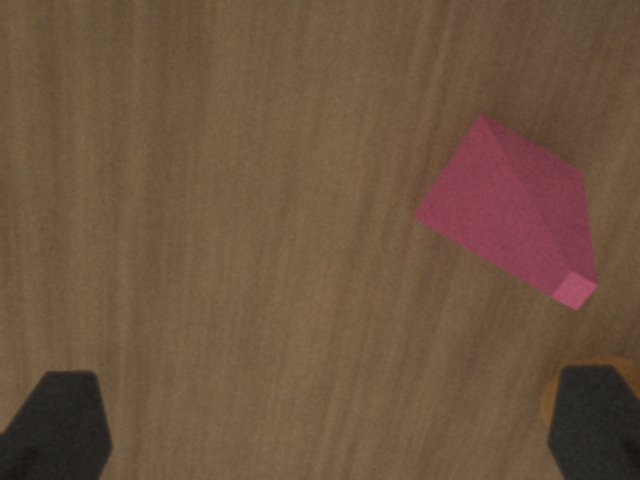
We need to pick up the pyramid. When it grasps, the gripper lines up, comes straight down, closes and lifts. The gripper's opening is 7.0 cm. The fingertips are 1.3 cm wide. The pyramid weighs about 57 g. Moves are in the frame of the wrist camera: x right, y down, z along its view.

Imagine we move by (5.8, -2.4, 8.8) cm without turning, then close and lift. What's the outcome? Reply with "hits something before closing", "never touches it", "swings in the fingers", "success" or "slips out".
success

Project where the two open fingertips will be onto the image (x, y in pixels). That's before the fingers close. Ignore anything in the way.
(398, 250) and (622, 247)

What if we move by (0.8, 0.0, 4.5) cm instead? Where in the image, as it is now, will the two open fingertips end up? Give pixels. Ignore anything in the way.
(212, 354) and (509, 350)

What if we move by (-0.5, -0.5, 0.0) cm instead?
(76, 378) and (522, 373)

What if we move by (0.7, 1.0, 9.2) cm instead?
(237, 356) and (457, 353)
